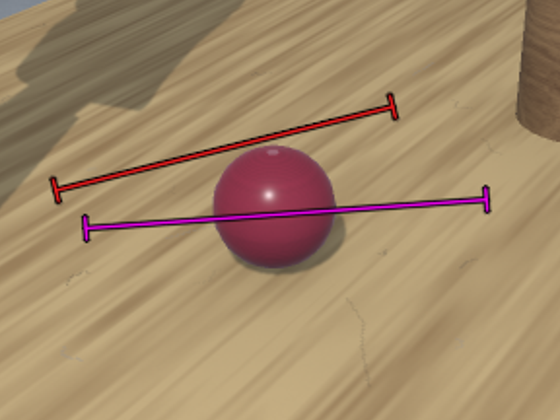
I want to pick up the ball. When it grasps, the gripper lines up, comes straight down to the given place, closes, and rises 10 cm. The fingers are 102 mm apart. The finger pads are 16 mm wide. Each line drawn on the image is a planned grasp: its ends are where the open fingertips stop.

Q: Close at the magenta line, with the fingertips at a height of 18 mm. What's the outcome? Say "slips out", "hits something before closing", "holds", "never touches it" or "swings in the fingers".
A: holds
